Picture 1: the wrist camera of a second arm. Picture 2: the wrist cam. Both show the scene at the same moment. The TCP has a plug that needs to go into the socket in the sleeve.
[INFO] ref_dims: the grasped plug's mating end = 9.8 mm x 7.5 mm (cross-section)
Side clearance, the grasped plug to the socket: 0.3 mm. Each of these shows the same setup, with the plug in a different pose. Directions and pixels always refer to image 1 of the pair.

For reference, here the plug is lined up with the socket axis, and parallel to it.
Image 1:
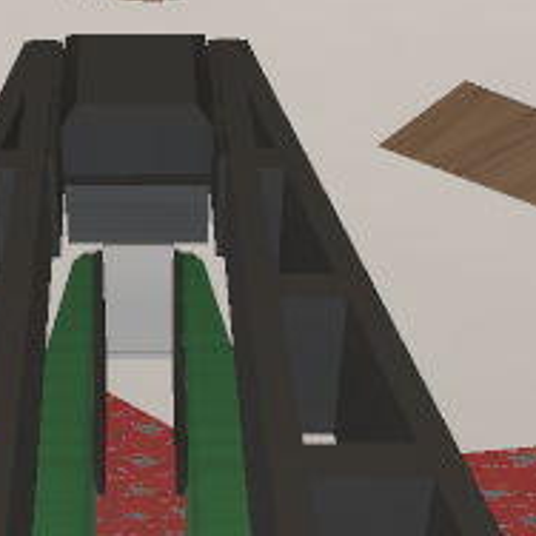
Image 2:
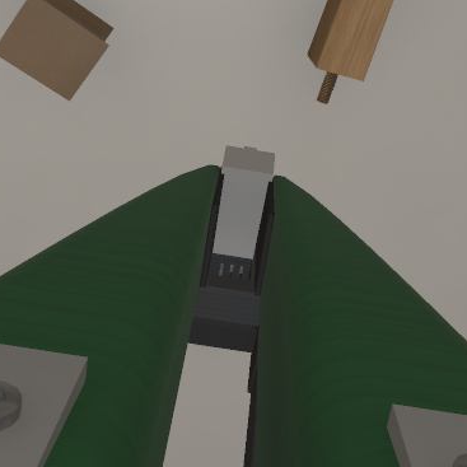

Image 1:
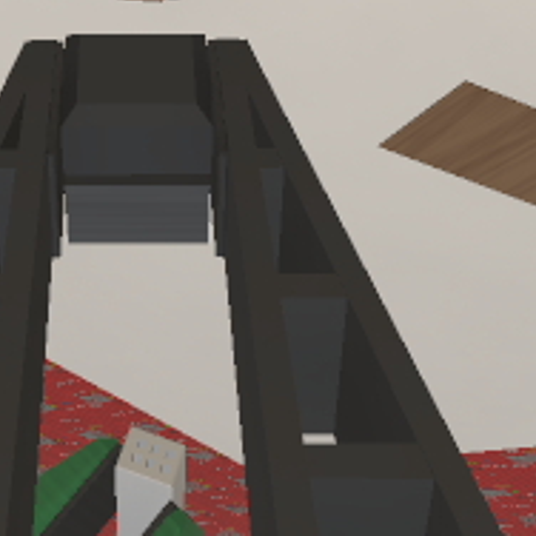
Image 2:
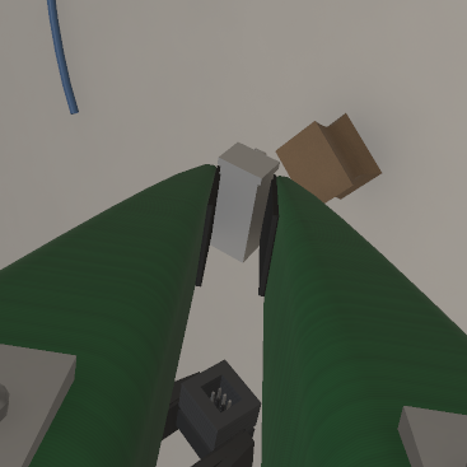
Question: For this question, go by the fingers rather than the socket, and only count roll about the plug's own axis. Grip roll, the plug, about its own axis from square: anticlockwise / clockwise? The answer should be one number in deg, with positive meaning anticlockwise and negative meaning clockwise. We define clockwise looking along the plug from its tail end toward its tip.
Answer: -28
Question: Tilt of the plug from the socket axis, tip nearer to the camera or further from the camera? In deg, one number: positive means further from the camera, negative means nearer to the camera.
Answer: 0
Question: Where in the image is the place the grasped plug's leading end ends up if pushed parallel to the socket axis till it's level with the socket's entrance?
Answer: (150, 215)

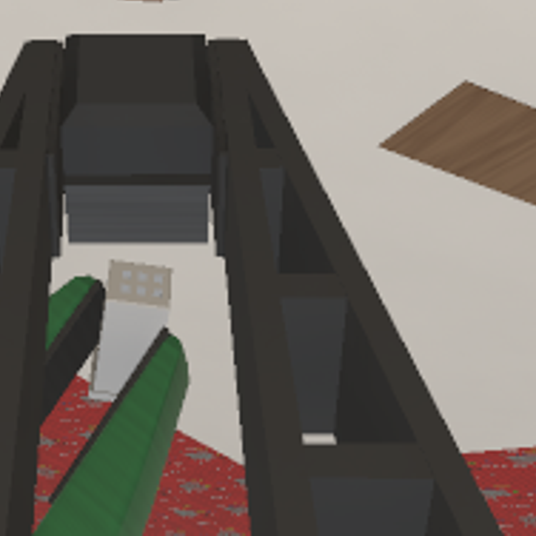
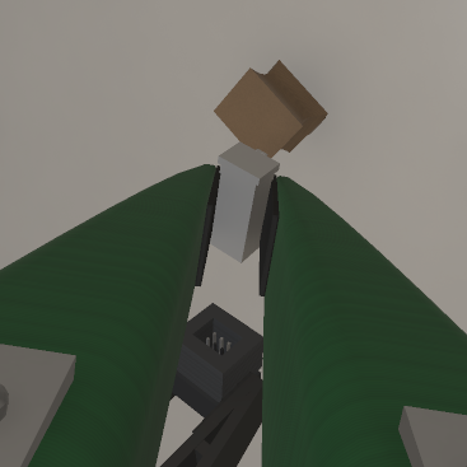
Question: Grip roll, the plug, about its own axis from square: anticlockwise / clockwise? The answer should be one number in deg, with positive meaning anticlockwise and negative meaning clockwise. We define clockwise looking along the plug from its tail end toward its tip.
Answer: -32
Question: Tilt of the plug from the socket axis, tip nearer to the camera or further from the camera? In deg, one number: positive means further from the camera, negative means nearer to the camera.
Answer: 0
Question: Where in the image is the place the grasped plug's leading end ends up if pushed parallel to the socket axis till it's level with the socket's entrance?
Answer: (138, 165)

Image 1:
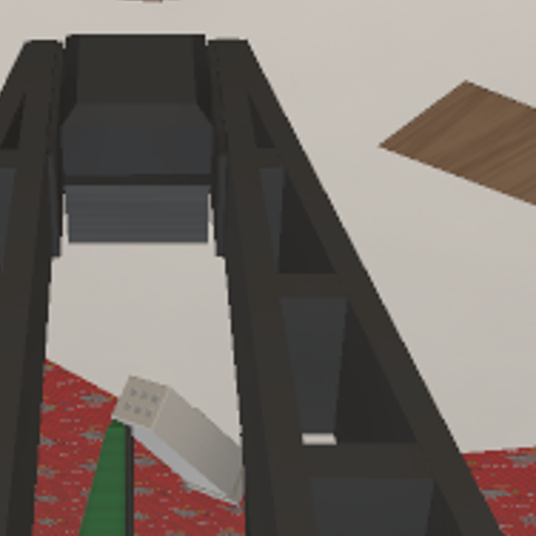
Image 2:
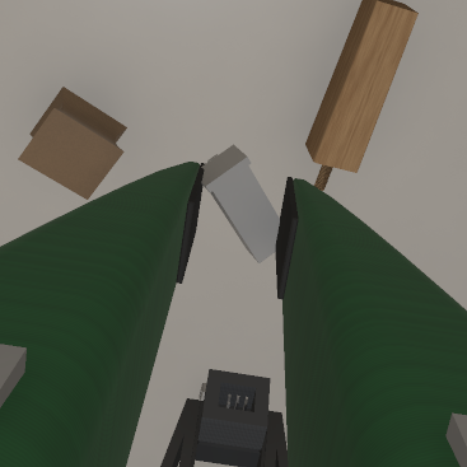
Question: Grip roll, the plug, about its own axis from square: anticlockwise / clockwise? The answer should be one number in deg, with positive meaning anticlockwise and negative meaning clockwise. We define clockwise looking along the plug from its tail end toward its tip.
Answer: 32
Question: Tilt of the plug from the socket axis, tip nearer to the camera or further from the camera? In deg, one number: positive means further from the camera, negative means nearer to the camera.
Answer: 1
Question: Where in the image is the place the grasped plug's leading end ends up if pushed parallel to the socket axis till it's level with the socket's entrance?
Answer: (136, 174)
